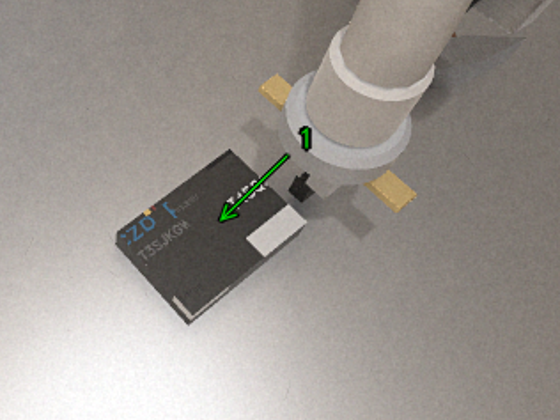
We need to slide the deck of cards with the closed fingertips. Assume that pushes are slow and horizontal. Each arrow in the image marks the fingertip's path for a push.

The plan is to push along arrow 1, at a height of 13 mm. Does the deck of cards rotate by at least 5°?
No
